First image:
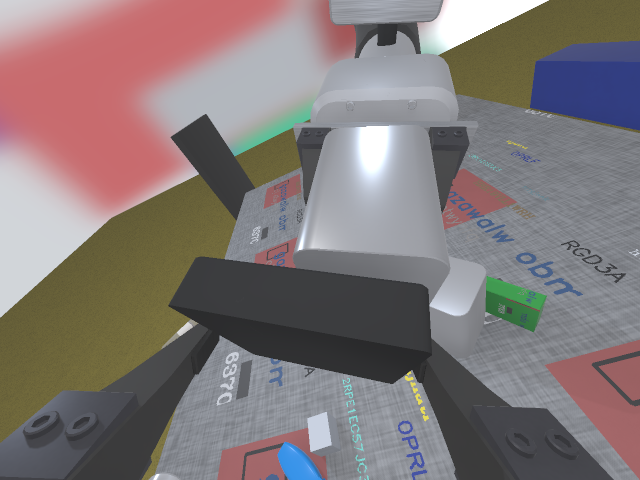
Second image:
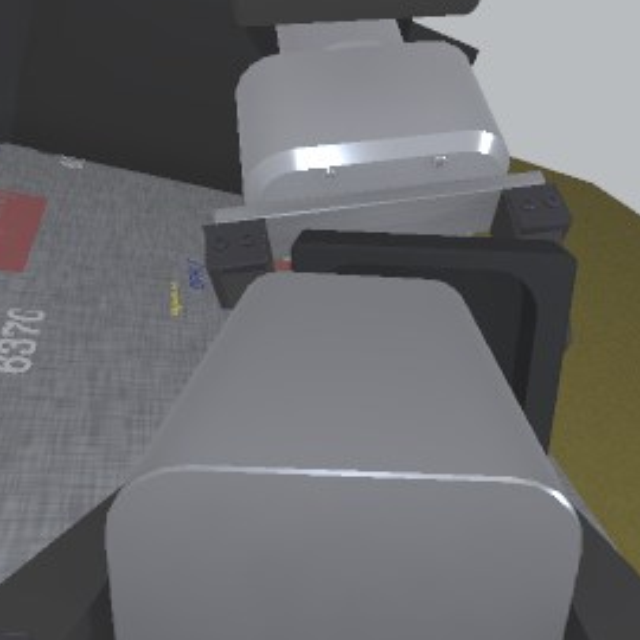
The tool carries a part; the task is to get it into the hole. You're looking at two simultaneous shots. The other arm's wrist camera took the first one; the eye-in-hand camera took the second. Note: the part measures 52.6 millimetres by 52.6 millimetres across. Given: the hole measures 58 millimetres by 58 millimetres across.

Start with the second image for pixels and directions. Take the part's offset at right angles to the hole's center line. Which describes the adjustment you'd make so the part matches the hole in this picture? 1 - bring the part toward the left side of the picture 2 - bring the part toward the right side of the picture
2
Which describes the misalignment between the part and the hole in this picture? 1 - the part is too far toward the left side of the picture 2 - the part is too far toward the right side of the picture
1
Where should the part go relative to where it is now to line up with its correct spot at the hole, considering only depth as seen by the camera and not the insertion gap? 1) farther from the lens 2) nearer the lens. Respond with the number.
1
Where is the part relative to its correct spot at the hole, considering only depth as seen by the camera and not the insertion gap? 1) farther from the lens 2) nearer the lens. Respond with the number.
2
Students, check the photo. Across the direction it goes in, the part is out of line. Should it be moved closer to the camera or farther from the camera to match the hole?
Farther
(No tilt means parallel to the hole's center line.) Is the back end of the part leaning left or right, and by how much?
Right, 2.0°
